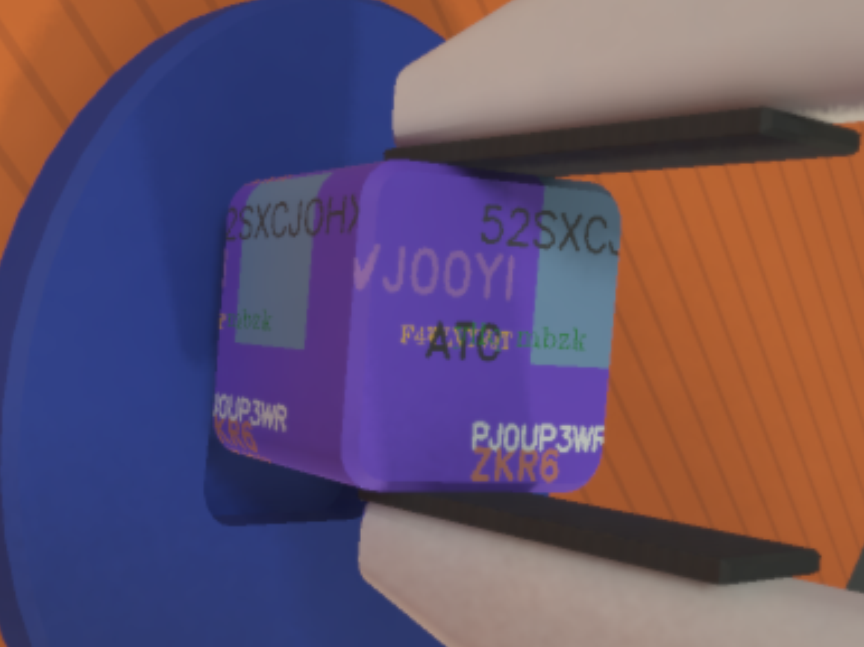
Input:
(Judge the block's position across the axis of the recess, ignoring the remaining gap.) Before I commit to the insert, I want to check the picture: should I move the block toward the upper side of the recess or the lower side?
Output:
Move it toward the lower side in the picture.

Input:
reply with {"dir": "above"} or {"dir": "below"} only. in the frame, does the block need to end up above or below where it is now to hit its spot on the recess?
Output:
{"dir": "below"}

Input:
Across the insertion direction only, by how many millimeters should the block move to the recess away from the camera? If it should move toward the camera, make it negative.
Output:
+5.6 mm

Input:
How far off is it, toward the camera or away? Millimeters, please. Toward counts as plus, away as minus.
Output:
+5.6 mm

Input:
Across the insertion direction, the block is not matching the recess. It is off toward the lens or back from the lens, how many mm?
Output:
Toward the lens, 5.6 mm.

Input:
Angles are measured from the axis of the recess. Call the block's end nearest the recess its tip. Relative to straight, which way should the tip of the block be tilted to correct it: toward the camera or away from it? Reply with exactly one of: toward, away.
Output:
toward
